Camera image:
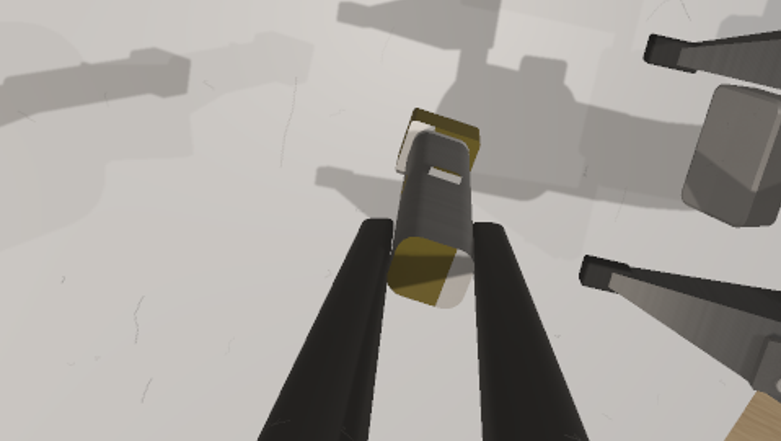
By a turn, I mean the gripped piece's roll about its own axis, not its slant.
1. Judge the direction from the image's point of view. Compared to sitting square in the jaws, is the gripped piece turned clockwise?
Yes

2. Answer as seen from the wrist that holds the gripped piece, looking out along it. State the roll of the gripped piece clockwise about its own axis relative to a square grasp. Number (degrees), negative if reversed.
17

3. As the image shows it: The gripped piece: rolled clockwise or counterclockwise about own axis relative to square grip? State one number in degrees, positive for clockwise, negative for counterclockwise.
17
